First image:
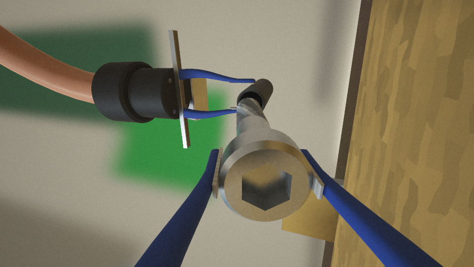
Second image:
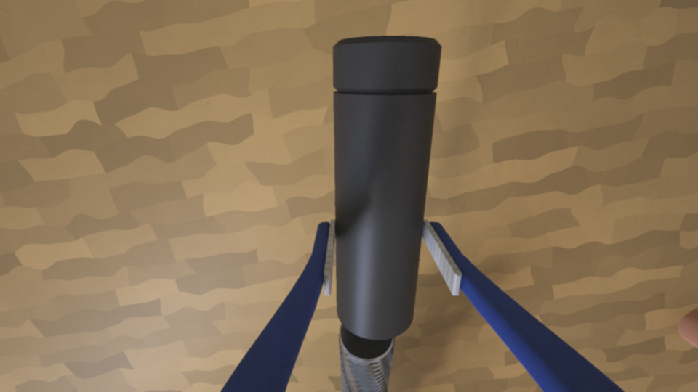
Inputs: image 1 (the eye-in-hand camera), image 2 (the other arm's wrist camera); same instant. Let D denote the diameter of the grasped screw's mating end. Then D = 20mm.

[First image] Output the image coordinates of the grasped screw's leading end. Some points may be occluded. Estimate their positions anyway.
[248, 109]

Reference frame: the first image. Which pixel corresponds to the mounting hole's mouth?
[250, 103]

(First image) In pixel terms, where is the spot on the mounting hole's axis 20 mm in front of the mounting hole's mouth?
[245, 108]

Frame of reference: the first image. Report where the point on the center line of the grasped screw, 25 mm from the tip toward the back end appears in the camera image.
[250, 116]

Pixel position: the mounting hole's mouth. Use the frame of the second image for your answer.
[374, 308]

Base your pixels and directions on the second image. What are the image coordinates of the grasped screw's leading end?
[366, 332]

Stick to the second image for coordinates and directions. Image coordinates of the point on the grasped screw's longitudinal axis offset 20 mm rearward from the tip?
[365, 359]

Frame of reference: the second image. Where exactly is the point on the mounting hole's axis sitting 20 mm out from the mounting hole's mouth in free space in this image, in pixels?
[372, 352]

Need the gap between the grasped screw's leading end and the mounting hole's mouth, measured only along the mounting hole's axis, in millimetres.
10.3

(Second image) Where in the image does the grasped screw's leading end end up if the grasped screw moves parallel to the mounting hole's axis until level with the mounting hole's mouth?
[367, 308]

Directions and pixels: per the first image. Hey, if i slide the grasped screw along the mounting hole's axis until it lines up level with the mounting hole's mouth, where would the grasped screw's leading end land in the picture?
[250, 106]

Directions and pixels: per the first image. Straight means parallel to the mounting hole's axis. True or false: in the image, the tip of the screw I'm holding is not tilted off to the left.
False

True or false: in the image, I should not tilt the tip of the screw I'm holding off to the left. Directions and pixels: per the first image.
True

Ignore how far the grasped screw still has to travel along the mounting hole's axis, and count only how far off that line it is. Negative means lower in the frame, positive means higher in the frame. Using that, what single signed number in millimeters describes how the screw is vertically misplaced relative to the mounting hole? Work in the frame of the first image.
-2.5 mm

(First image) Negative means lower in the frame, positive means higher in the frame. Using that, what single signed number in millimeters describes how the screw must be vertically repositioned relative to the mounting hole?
+2.5 mm

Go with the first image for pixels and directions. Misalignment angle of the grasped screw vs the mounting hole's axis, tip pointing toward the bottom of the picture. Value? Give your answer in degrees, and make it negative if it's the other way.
1.7
